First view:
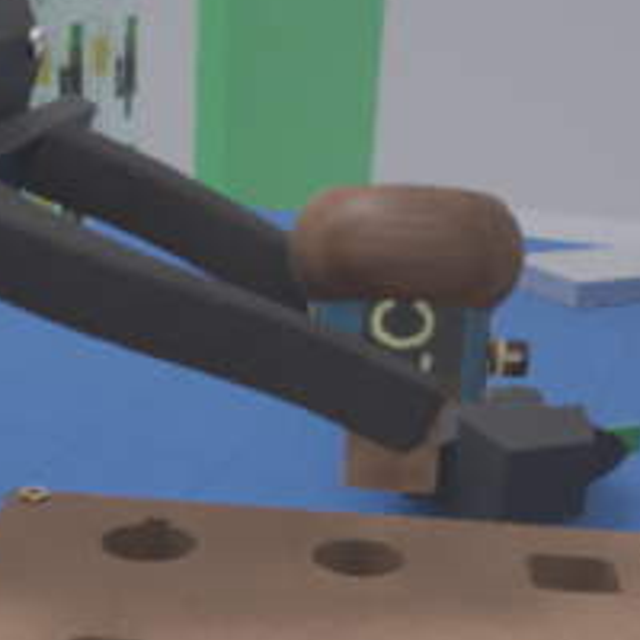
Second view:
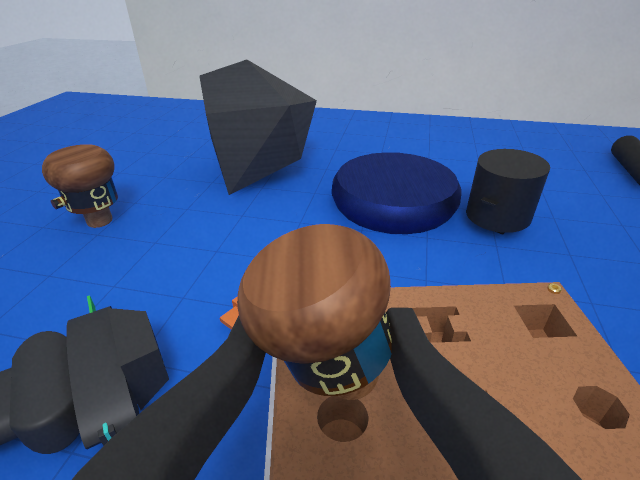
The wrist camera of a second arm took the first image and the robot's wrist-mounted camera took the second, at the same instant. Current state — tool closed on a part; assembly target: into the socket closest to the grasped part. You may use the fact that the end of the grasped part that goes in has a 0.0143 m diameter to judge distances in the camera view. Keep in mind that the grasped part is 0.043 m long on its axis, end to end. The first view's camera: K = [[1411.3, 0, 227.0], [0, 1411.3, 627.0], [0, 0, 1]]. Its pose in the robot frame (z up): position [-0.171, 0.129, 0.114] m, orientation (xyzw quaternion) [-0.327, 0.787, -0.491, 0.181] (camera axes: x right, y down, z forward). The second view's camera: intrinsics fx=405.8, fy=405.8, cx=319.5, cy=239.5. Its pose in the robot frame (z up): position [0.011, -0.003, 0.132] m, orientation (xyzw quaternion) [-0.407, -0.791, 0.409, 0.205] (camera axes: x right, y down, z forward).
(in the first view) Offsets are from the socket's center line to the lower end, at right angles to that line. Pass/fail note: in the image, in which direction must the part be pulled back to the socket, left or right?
Left

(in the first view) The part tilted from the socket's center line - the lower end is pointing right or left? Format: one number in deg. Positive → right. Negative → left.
+1

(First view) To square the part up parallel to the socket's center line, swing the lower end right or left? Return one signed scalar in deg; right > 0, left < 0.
-1

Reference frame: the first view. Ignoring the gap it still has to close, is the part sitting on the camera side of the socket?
Yes

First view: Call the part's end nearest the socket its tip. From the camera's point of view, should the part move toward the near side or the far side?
Toward the far side.

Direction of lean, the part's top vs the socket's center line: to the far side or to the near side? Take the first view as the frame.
far side

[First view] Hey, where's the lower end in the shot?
(387,489)

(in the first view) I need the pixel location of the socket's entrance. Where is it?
(358,557)

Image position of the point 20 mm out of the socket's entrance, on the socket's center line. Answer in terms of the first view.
(368,438)

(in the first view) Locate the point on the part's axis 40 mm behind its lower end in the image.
(408,220)

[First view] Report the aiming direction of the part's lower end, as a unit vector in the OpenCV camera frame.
[-0.06, 0.99, 0.16]

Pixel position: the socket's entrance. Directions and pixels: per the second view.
(342,416)

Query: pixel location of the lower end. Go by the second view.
(354,377)

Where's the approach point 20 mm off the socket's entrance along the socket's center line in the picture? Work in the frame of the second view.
(344,373)

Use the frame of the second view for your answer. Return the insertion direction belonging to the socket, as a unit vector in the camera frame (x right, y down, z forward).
[0.01, 0.81, 0.58]

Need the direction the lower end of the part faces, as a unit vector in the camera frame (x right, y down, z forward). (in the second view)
[0.31, 0.76, 0.57]

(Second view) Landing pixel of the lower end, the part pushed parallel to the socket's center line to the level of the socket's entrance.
(352,404)

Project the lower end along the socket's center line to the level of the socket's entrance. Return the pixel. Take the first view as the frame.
(380,567)
